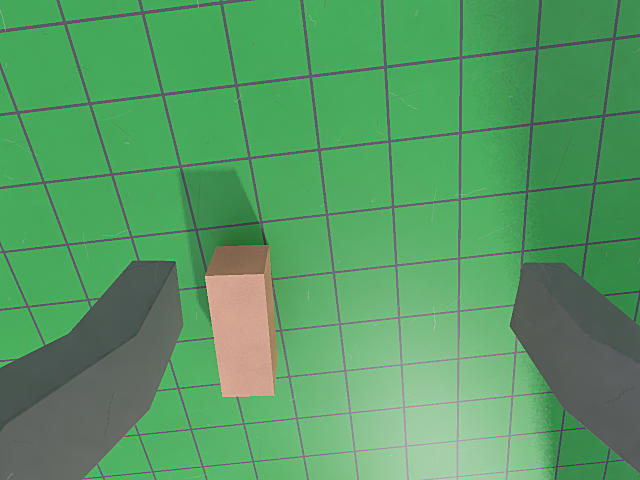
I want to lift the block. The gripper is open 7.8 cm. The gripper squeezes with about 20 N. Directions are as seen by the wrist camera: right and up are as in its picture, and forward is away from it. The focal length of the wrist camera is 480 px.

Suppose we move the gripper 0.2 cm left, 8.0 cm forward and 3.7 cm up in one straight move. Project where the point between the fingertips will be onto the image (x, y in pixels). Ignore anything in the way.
[332, 178]

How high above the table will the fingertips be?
1.3 cm

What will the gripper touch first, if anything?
Nothing

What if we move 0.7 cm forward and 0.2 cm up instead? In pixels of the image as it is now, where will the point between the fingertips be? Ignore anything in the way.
[346, 285]

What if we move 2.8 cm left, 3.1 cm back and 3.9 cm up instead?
[193, 82]
